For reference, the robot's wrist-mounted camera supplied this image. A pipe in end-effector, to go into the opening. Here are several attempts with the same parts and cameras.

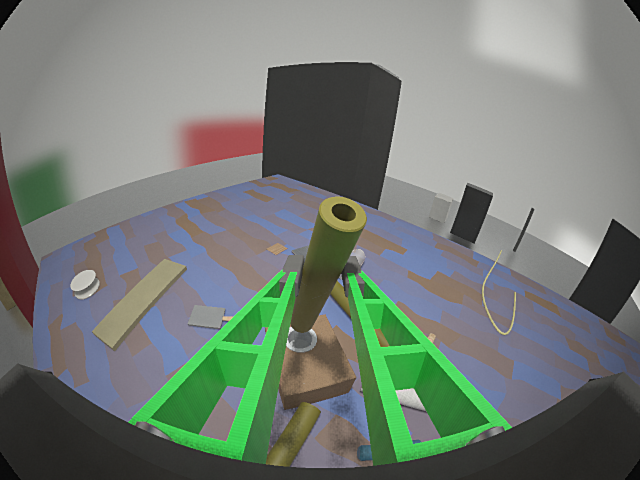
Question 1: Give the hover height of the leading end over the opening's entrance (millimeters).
31.4

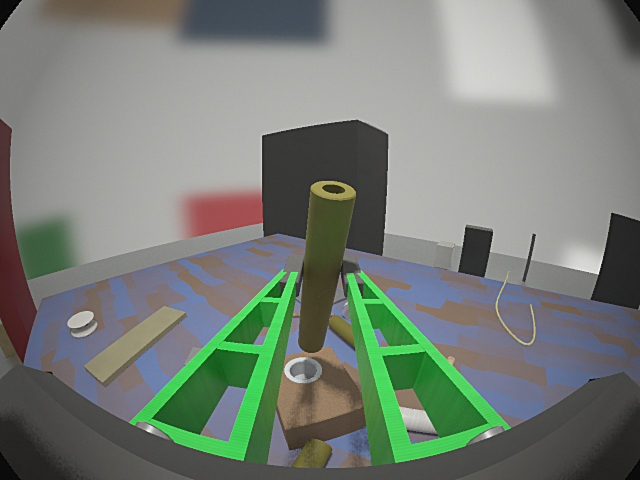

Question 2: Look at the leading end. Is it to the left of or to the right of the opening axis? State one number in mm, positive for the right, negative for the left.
6.6

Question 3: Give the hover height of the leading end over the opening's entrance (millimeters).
29.9

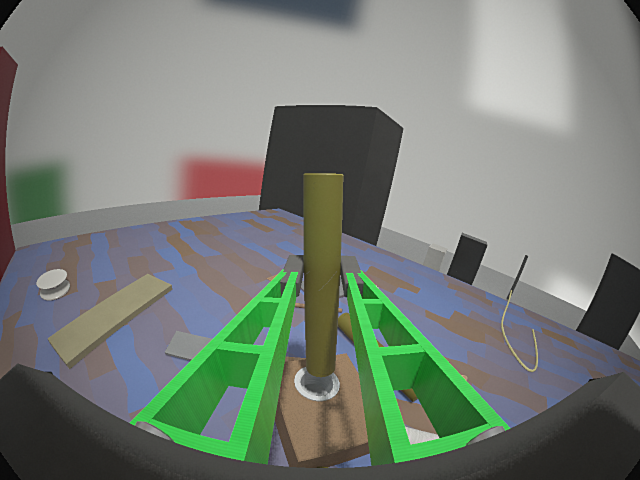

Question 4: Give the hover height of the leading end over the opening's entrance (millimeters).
9.7

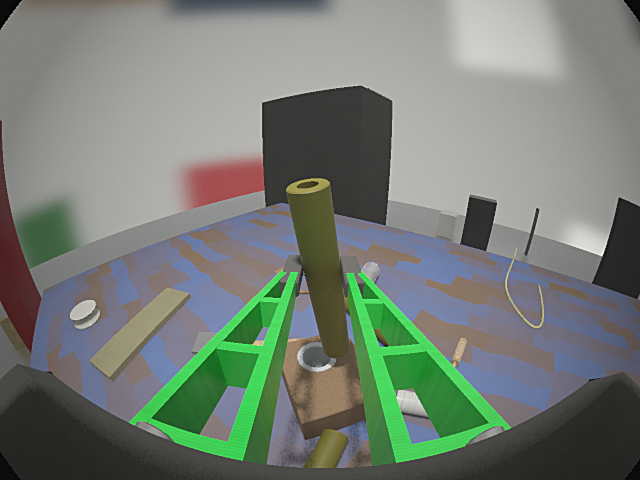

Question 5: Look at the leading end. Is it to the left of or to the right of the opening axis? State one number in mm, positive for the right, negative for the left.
14.2

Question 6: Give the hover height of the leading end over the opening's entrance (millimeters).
15.2
